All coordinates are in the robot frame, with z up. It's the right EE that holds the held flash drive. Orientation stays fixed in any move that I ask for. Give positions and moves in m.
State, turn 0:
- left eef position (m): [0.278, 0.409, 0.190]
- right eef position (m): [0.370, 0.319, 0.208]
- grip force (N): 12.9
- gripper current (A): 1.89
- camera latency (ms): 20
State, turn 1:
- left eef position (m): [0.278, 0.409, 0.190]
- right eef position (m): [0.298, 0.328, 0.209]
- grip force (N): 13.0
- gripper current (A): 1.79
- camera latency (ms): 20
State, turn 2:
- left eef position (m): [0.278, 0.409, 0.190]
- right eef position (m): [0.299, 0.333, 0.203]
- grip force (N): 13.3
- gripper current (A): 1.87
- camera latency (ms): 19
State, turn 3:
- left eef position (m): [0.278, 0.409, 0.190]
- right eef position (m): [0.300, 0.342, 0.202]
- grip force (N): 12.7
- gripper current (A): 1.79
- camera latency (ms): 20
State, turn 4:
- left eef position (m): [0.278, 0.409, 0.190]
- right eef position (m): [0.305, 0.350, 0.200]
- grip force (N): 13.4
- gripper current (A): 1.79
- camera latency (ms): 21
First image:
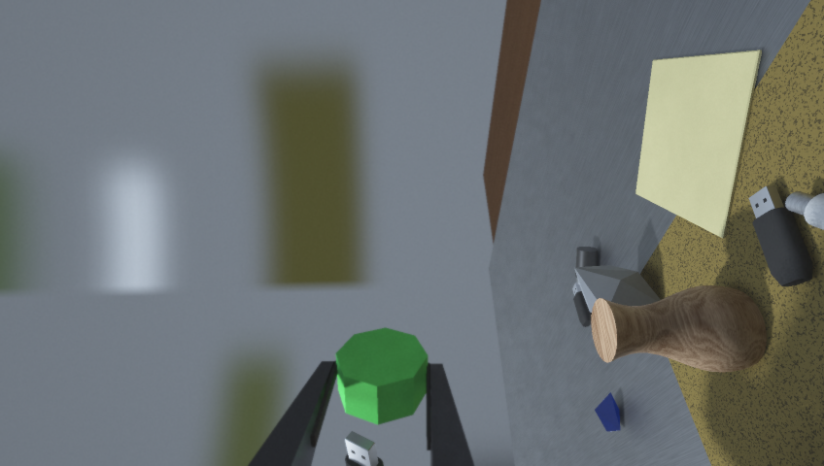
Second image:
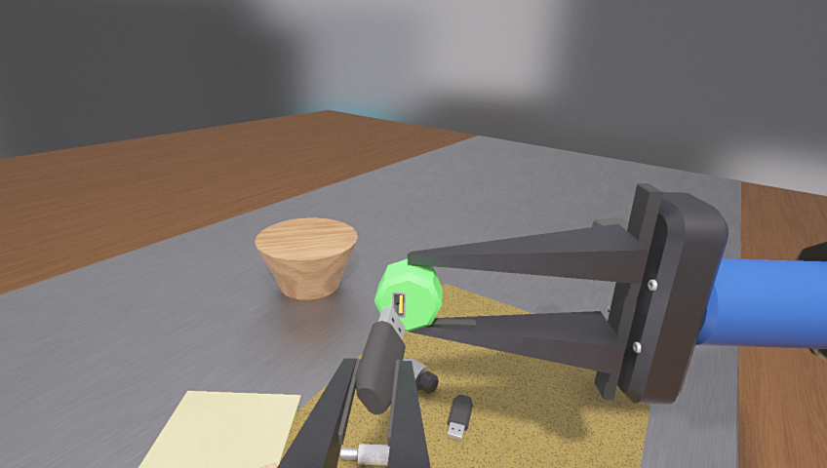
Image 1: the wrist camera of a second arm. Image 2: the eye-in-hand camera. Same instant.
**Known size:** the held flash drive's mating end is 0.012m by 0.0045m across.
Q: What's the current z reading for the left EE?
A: 0.190
